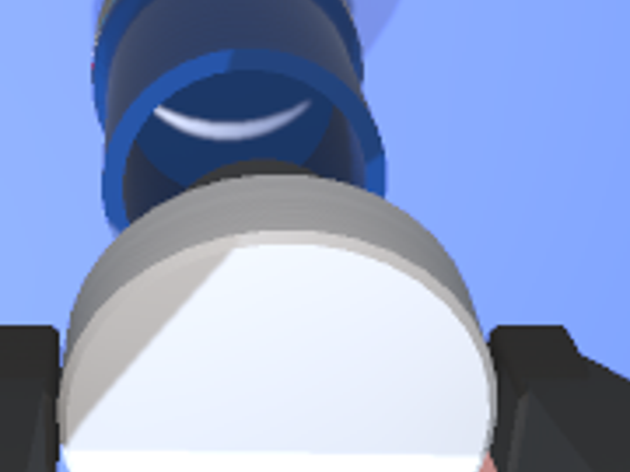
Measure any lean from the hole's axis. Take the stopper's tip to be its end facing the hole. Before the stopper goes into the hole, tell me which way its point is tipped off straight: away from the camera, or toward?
Toward
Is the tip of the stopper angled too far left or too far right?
Too far right
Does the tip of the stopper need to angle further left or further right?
Further left
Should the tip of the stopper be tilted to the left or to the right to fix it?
The tip should be tilted to the left.
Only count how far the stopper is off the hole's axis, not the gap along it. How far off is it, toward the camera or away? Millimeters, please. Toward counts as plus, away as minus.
-1 mm
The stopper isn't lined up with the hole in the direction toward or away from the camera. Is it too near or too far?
Too far
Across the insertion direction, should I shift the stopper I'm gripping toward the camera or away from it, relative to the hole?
I should shift it toward the camera.
